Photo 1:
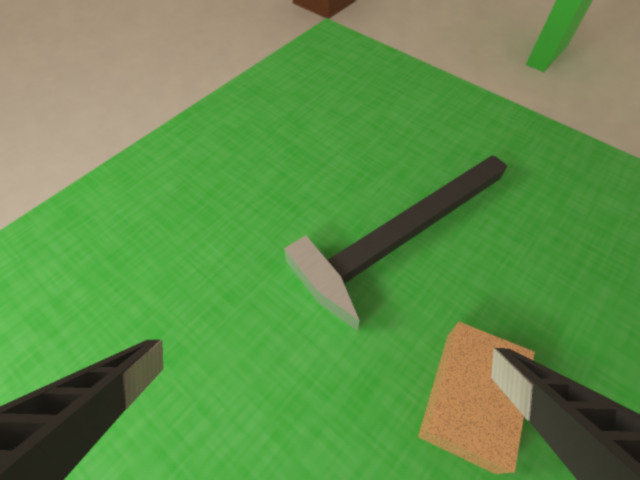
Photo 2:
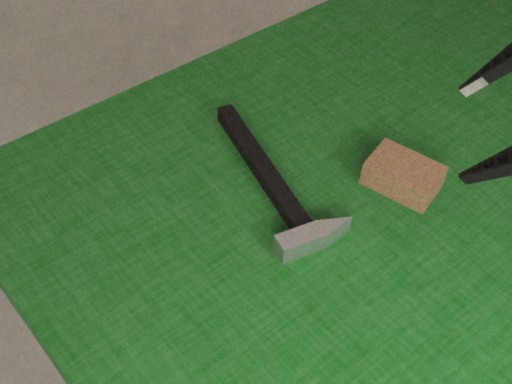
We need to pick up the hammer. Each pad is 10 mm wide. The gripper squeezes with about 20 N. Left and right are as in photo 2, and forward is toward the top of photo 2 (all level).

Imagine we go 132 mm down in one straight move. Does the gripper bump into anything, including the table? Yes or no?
No
